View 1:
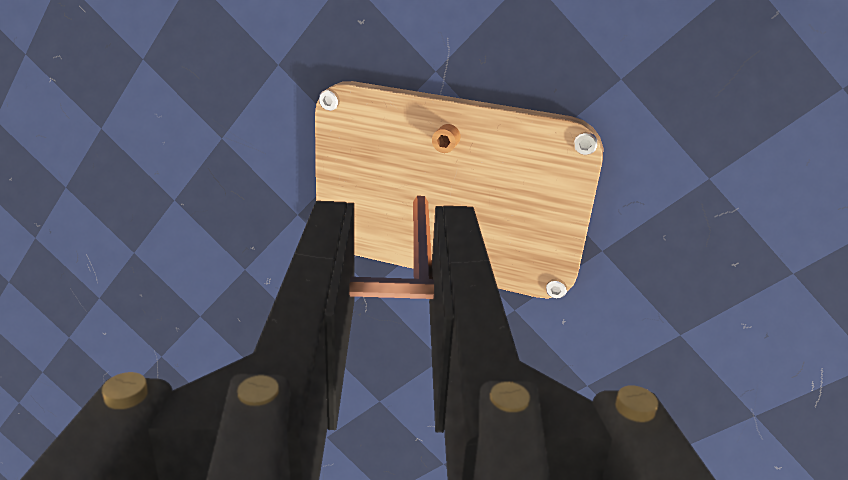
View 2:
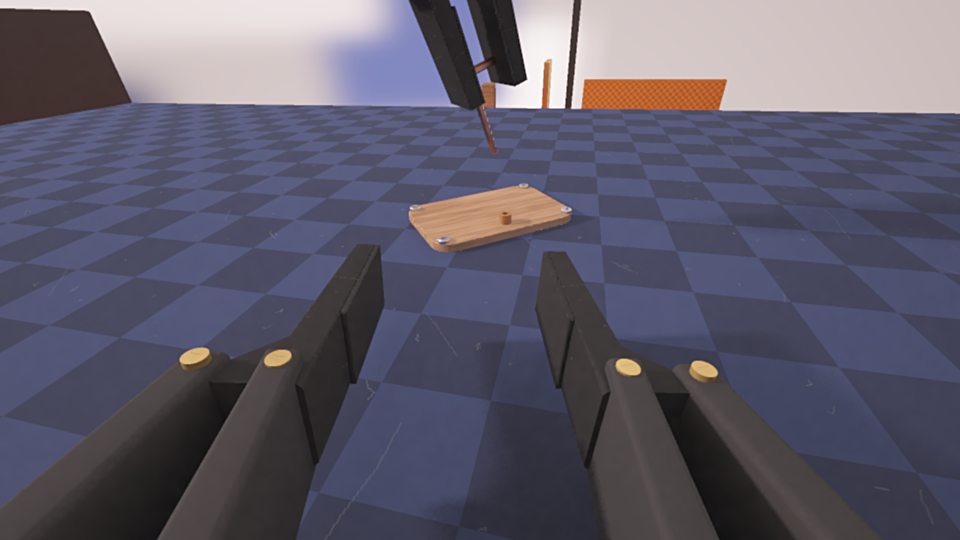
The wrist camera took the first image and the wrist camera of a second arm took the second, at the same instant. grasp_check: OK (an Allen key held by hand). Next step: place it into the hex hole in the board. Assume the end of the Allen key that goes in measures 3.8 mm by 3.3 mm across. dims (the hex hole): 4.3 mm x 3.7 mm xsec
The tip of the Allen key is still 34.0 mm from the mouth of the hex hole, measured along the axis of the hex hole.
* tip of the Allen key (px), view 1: [420, 201]
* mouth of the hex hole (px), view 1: [443, 141]
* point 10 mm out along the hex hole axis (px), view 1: [433, 152]
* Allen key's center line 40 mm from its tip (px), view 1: [423, 287]
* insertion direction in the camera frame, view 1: [0.31, -0.44, 0.84]
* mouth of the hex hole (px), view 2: [505, 213]
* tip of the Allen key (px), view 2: [494, 152]
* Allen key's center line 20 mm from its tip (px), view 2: [482, 115]
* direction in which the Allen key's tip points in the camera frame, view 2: [0.32, 0.71, 0.63]
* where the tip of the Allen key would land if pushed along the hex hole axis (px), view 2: [494, 212]
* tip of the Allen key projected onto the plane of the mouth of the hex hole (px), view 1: [457, 156]
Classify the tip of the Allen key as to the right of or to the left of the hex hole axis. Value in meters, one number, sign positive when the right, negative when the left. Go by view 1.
0.0043
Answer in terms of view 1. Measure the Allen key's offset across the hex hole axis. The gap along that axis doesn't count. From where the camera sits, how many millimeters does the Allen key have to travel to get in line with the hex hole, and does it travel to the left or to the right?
4.3 mm, to the left
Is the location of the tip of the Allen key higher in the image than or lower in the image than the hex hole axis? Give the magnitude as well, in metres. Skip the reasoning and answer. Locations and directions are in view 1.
lower, 0.0043 m
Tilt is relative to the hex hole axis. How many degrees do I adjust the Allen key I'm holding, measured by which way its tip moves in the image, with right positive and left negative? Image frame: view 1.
19°
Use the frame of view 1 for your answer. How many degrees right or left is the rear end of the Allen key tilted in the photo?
19° right.
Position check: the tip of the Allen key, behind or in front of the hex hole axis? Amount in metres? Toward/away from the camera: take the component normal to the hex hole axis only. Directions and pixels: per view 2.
behind, 0.0012 m
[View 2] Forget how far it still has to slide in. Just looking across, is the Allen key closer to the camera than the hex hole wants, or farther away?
farther away
